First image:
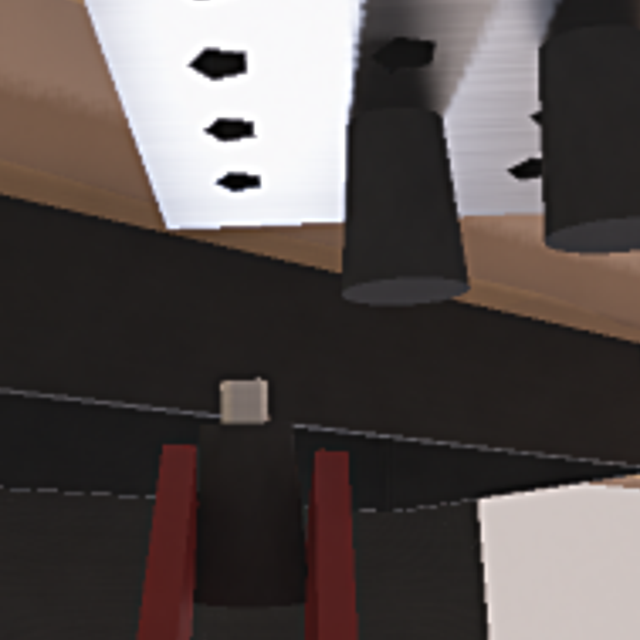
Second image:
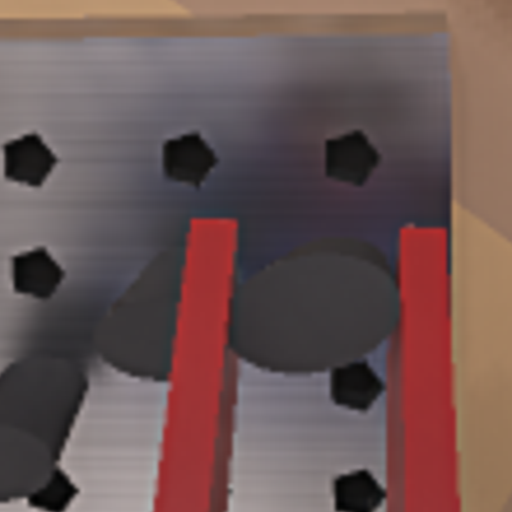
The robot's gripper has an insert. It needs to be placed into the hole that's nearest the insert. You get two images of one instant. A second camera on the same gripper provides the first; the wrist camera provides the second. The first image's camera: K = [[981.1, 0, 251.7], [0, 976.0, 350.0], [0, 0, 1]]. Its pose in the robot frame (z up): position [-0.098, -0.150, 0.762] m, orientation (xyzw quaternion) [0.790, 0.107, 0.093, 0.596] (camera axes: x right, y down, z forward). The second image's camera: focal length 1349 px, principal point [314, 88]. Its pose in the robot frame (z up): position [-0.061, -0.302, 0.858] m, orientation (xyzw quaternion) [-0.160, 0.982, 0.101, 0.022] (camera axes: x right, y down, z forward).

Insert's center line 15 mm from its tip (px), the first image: [248, 506]
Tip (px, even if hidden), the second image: [333, 269]
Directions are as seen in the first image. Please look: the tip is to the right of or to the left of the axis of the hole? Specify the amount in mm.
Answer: 0 mm
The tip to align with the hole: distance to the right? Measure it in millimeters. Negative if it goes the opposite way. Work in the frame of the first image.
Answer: 0
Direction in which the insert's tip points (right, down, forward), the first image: [-0.03, -1.00, 0.08]
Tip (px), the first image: [244, 381]
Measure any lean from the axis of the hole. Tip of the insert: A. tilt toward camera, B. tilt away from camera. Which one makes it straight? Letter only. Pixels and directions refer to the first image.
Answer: B
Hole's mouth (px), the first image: [239, 182]
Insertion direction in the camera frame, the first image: [-0.02, -0.96, 0.27]
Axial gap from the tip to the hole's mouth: 28 mm
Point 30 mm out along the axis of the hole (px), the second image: [336, 235]
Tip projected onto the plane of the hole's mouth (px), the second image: [348, 192]
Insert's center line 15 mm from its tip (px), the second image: [321, 292]
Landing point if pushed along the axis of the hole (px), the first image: [240, 168]
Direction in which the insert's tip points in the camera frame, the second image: [0.08, 0.00, 1.00]
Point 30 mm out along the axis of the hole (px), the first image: [243, 402]
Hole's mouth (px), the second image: [351, 158]
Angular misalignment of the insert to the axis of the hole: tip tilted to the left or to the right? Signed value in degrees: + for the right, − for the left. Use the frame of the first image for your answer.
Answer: -0.9
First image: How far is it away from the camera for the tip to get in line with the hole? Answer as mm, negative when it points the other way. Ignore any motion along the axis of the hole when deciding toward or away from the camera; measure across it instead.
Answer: 4
